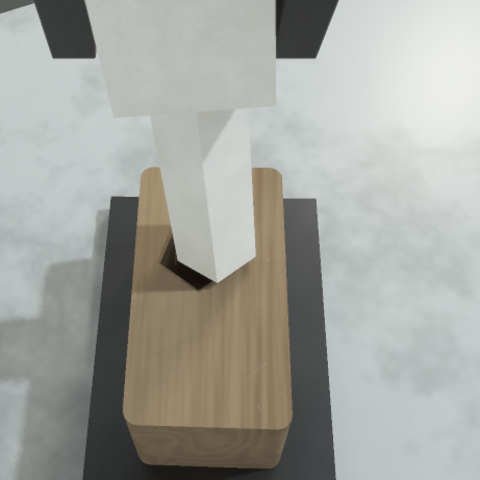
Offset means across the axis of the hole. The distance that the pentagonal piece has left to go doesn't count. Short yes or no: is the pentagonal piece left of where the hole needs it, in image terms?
No
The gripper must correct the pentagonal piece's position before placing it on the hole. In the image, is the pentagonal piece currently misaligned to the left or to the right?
To the right
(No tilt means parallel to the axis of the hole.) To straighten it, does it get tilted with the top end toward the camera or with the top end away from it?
Top toward
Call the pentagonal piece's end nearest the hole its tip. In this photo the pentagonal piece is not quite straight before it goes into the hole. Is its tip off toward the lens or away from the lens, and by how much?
Toward the lens, 6°
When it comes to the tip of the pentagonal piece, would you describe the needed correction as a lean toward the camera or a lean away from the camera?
Away
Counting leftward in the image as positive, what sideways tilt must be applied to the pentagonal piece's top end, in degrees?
-4°
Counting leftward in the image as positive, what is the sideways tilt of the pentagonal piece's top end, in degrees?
4°
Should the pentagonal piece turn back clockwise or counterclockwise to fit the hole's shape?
clockwise
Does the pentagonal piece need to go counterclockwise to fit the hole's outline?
No
